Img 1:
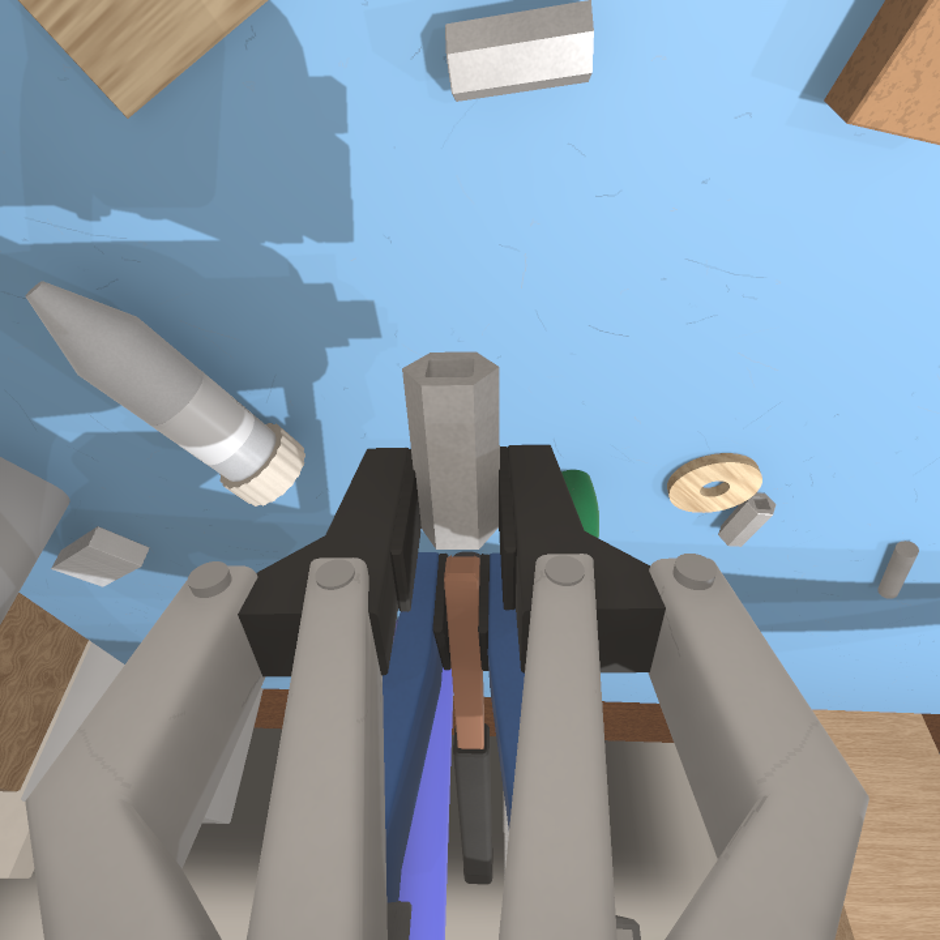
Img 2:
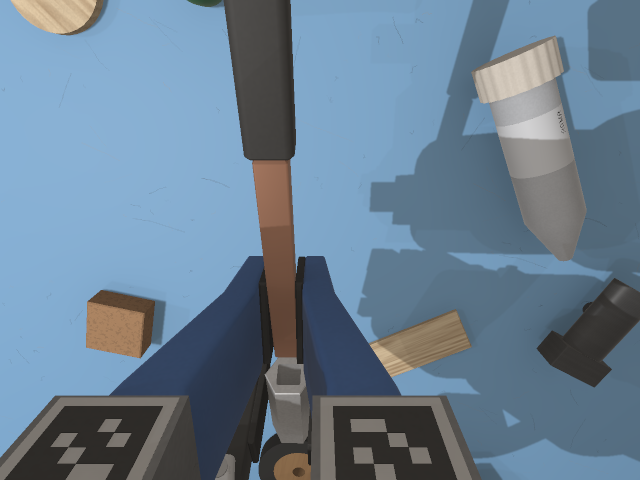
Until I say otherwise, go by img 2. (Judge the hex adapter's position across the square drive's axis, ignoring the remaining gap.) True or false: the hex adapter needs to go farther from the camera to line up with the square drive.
True
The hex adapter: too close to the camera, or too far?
Too close
